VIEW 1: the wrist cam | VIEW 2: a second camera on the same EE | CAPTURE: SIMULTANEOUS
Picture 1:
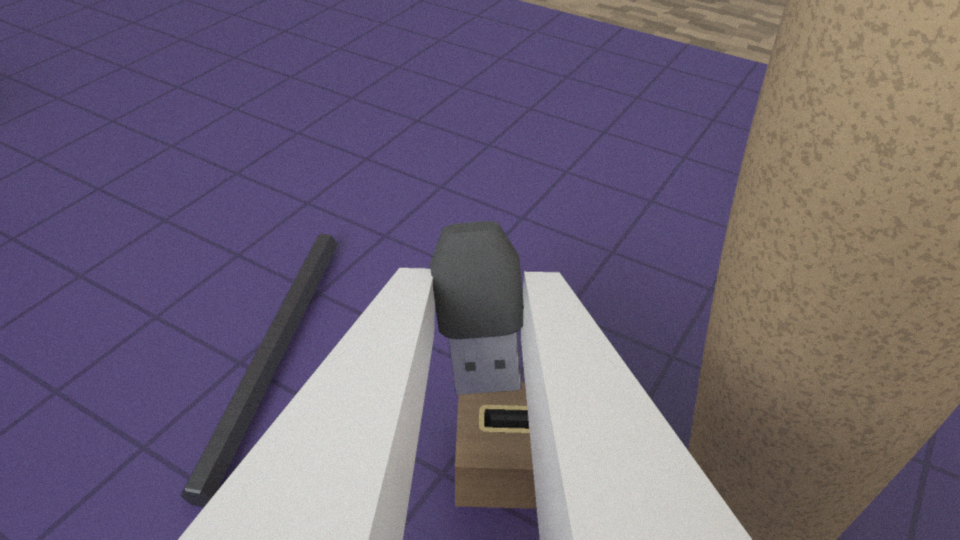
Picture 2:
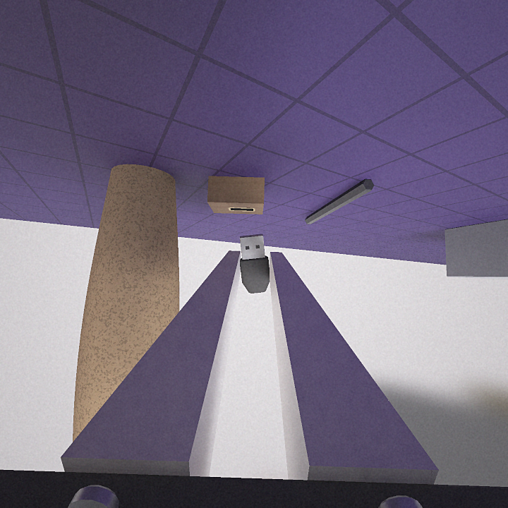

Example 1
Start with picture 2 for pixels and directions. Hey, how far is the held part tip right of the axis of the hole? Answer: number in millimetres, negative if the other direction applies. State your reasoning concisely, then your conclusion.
Tip at (251, 235), hole at (241, 209)
Gap along the axis ≈ 14.9 mm
Pushed straight in, it lands at (252, 207)
Its miss has a component of 10.3 px right
Scale that way ≈ 1.89 px/mm
Offset = 10.3 / 1.89 = 5.4 mm
Answer: 5.4
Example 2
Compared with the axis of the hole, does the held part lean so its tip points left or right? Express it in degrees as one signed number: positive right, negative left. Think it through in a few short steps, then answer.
Tip at (251, 235)
30 mm back along its center line: (257, 289)
If it were straight, that would be at (249, 294)
The difference has a component of 8.2 px right
At about 1.91 px/mm, that's 8.2 / 1.91 = 4.3 mm
Its tail end leans asin(4.3 / 30) = 8° that way, so its tip points left
Answer: -8
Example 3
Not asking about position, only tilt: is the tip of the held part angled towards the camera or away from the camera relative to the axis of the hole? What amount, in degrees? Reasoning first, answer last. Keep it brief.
If it were straight, the held part would be seen about 81° from end-on
It's seen about 100° from end-on
Its tail end leans 100 - 81 = 19° away from the camera, so its tip points towards the camera
Answer: towards, 19°
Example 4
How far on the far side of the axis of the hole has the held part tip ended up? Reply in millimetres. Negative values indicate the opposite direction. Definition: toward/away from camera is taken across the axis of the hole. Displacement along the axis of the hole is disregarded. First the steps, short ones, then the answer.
Picture 2: tip at (251, 235), hole at (241, 209)
Picture 1: tip at (488, 387), hole at (514, 419)
Let g be the gap along the axis, d the offset away from picture 2's camera, and s the offset to the right in picture 2
s ≈ 5.4 mm
In picture 2 it looks 13.1 mm out along the axis: 0.97 g + 0.26 d - 0.01 s = 13.1
In picture 1 it looks 5.3 mm out along the axis: 0.62 g + 0.78 d - 0.03 s = 5.3
Solving: g = 14.8 mm, d = -4.8 mm
Answer: -4.8
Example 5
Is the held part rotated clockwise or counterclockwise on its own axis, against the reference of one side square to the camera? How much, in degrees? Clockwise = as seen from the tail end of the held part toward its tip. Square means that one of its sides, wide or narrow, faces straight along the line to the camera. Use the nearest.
counterclockwise, 1°
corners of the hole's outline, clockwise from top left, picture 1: (484, 408), (544, 410), (545, 429), (483, 427)
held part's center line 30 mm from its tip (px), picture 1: (471, 231)
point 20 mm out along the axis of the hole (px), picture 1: (520, 350)
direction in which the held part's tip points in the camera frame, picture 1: [0.10, 0.92, 0.37]
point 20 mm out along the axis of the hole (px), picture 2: (240, 246)
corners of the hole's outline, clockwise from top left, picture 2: (230, 207), (253, 208), (253, 210), (230, 210)
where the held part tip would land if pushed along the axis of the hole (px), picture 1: (486, 437)
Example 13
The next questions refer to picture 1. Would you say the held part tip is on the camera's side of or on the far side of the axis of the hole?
camera's side
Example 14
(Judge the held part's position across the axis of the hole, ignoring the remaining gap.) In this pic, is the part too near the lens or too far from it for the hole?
Too near
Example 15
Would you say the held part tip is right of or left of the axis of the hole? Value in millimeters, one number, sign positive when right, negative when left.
-5.4
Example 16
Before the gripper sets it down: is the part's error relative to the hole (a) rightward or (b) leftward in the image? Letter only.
b
